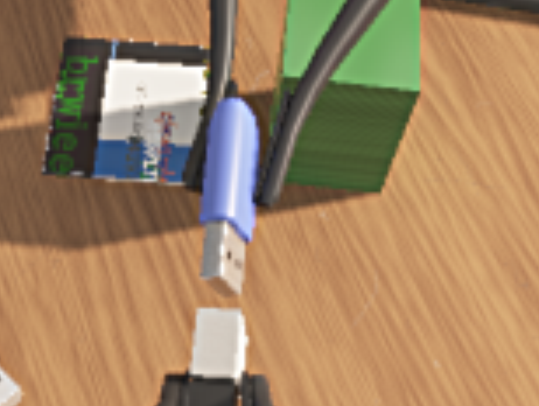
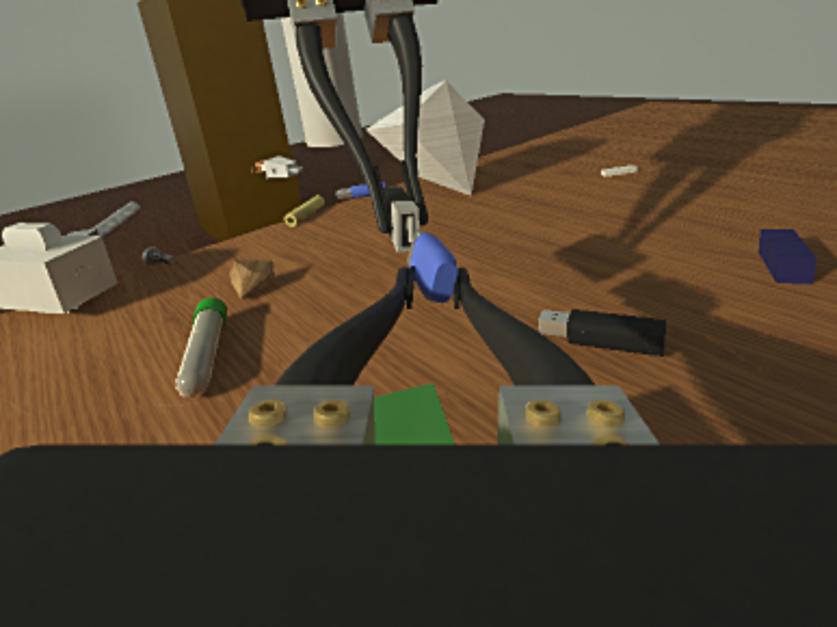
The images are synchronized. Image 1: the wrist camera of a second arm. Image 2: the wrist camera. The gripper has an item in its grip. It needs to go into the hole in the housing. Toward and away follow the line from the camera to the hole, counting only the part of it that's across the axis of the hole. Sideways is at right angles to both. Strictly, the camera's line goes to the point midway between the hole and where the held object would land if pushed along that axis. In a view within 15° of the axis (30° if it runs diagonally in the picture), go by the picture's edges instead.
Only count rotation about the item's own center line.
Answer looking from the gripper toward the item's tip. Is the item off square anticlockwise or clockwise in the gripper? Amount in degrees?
14° clockwise
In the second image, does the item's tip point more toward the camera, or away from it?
Away
